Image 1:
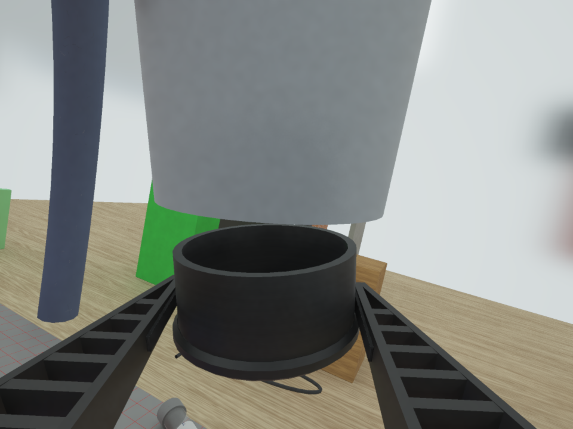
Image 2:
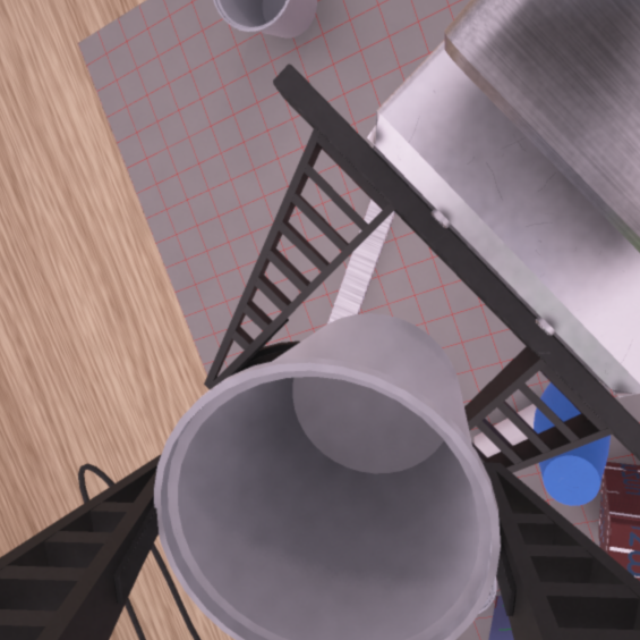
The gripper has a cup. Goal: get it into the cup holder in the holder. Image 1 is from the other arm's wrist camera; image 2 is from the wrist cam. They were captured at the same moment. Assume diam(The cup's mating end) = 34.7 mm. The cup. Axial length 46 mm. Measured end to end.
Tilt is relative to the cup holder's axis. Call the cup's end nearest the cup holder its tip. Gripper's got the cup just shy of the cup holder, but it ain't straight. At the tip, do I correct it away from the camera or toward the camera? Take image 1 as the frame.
Away
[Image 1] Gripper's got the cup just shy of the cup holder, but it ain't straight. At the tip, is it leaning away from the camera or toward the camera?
Toward
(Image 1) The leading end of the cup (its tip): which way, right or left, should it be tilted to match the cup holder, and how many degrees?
Right, 4.6°
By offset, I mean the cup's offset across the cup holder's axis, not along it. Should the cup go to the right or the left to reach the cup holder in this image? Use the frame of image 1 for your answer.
The left
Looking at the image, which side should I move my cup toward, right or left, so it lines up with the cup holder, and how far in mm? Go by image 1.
Left, 1.2 mm
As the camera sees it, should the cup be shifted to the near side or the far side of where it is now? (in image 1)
the far side
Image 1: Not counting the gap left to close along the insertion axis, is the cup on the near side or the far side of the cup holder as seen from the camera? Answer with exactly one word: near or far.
near
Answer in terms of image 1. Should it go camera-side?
No.
